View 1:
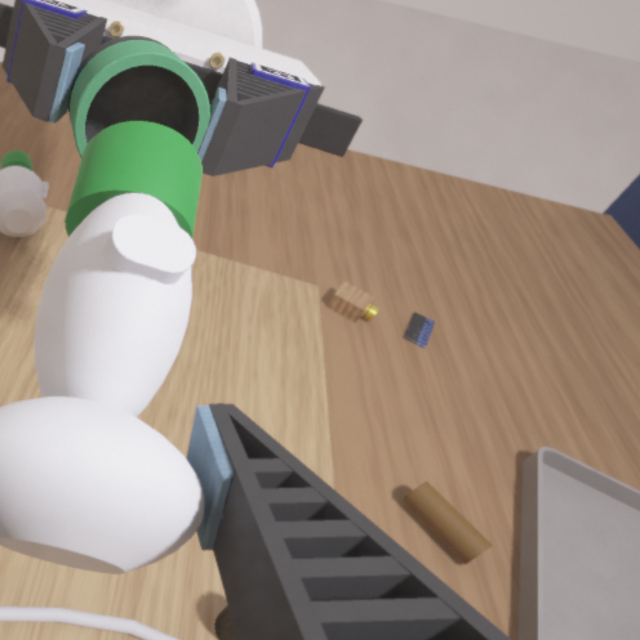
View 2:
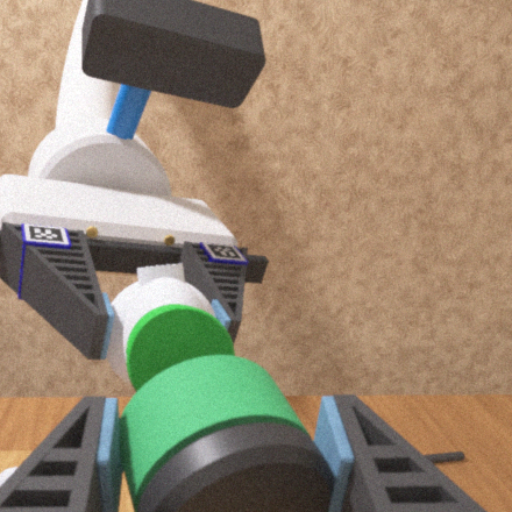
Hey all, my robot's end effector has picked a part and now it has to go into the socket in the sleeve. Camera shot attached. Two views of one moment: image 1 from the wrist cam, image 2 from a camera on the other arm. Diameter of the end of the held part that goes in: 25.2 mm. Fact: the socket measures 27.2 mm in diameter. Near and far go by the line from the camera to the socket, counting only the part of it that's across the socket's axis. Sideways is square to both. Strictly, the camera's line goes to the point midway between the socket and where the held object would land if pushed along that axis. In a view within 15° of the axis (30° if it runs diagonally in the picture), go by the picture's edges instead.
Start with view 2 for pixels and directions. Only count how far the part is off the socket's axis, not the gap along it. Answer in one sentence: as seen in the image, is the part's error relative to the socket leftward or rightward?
Its error is rightward.
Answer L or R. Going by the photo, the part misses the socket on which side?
R
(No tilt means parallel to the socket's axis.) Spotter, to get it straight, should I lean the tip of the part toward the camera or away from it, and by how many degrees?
Away from the camera, 32°
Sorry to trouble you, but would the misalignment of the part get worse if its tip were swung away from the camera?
No
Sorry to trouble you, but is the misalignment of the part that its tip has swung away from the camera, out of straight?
No
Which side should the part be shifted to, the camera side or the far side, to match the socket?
The camera side, 3.4 mm.
